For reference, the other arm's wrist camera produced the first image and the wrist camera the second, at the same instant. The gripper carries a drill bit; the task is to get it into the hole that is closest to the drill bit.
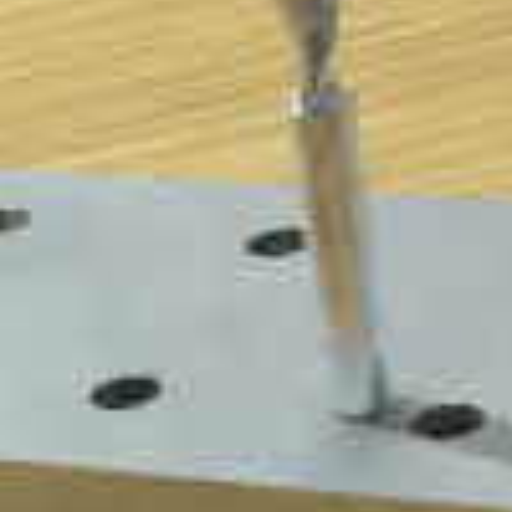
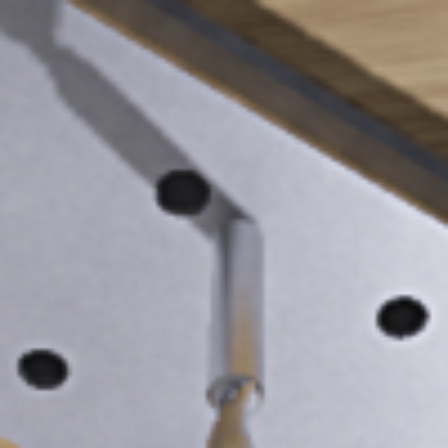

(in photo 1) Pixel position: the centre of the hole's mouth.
(448, 421)
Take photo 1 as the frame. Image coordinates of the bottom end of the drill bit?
(363, 404)
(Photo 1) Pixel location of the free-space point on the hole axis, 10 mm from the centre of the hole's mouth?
(433, 310)
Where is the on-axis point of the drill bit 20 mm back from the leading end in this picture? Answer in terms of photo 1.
(331, 181)
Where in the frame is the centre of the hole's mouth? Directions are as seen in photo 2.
(182, 193)
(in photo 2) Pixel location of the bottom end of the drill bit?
(238, 238)
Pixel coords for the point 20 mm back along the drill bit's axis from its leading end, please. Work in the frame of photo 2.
(236, 351)
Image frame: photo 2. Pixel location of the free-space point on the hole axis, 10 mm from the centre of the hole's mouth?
(178, 245)
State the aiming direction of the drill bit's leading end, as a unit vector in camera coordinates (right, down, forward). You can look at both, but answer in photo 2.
[0.07, -0.43, 0.90]
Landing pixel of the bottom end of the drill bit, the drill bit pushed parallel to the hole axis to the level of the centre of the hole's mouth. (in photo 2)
(238, 237)
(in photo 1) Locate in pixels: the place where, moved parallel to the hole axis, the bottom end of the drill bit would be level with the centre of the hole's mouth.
(363, 405)
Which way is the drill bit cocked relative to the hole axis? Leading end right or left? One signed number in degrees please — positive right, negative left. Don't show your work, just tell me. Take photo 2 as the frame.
0
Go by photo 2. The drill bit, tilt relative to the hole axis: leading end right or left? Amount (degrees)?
0°
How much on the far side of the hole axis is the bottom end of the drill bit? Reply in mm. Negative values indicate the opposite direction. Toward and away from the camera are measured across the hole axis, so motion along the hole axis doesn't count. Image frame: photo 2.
+5.4
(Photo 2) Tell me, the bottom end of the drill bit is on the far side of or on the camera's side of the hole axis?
Far side
